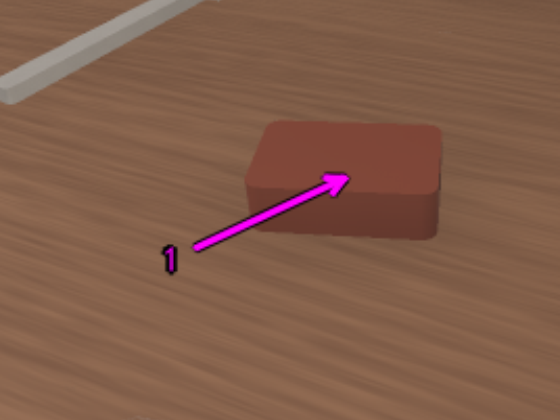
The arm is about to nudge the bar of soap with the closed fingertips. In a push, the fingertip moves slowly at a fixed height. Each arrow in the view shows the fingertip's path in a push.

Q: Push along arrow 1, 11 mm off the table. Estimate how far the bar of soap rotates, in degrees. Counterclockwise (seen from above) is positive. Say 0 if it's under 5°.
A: -21
